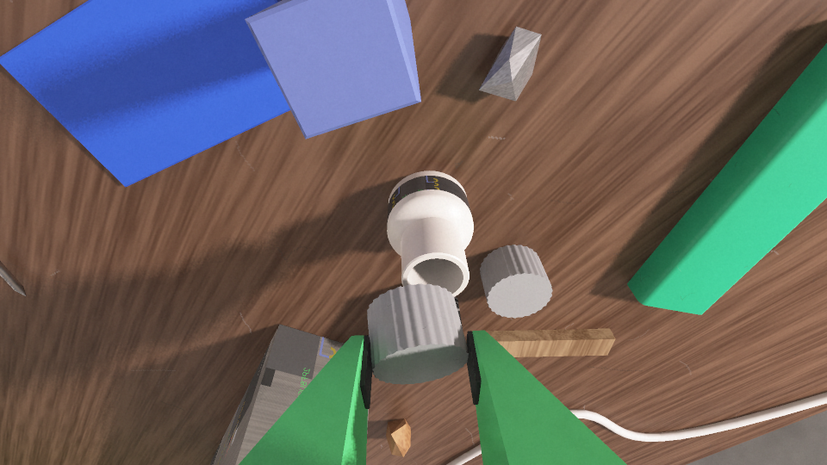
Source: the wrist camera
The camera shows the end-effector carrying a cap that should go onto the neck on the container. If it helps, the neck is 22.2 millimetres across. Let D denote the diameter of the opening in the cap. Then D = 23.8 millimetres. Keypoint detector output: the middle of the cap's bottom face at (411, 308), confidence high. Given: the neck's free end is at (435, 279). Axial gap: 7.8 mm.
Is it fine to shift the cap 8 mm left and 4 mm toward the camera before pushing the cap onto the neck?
No. That move goes the wrong way. Tilt the cap's back end 7 degrees left and 12 degrees toward the camera, pivoting on its leading end. Shift the cap 8 mm right and 4 mm toward the camera. Then push it straight on.
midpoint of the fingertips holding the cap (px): (418, 344)
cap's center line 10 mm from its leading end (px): (416, 337)
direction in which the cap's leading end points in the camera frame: [-0.14, -0.75, 0.64]
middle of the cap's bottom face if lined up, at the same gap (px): (437, 297)
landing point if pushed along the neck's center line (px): (410, 290)
